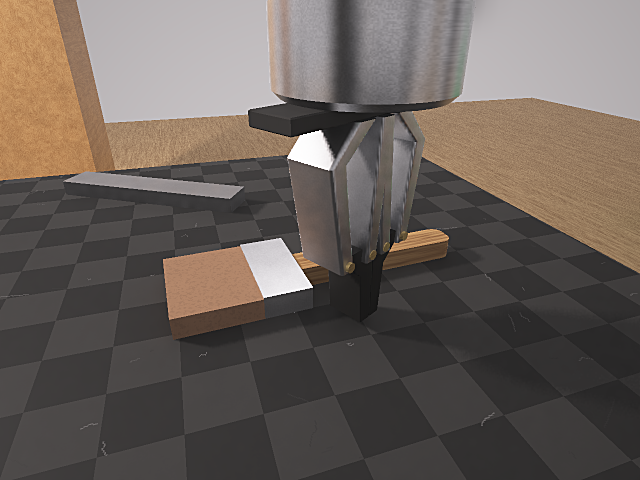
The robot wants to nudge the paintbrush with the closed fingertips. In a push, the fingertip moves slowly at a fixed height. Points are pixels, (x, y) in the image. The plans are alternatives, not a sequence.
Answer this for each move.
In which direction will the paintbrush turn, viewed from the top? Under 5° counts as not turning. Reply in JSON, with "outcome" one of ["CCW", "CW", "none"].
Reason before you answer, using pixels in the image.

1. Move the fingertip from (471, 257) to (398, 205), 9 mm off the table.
Center of mass: (286, 271)
Looking along the push, its line passes 107 mm right of the center of mass.
Pushing on the right turns it counterclockwise.
Answer: {"outcome": "CCW"}

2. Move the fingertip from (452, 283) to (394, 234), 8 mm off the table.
Center of mass: (286, 271)
Looking along the push, its line passes 81 mm right of the center of mass.
Pushing on the right turns it counterclockwise.
Answer: {"outcome": "CCW"}

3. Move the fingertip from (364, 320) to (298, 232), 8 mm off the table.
Center of mass: (286, 271)
Looking along the push, its line passes 21 mm right of the center of mass.
Pushing on the right turns it counterclockwise.
Answer: {"outcome": "CCW"}

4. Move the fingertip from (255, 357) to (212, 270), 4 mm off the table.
Center of mass: (286, 271)
Looking along the push, its line passes 37 mm left of the center of mass.
Pushing on the left turns it clockwise.
Answer: {"outcome": "CW"}

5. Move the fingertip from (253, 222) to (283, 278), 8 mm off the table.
Center of mass: (286, 271)
Looking along the push, its line passes 5 mm right of the center of mass.
Pushing on the right turns it counterclockwise.
Answer: {"outcome": "CCW"}

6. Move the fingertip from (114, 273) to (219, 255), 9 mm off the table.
Center of mass: (286, 271)
Looking along the push, its line passes 28 mm left of the center of mass.
Pushing on the left turns it clockwise.
Answer: {"outcome": "CW"}

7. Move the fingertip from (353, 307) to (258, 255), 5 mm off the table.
Center of mass: (286, 271)
Looking along the push, its line passes 1 mm right of the center of mass.
The fingertip meets that side 64° from head-on, so it slides along it, and the force ends up right of the center of mass.
That turns it counterclockwise.
Answer: {"outcome": "CCW"}

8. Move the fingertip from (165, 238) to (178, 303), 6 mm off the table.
Center of mass: (286, 271)
Looking along the push, its line passes 61 mm right of the center of mass.
Pushing on the right turns it counterclockwise.
Answer: {"outcome": "CCW"}
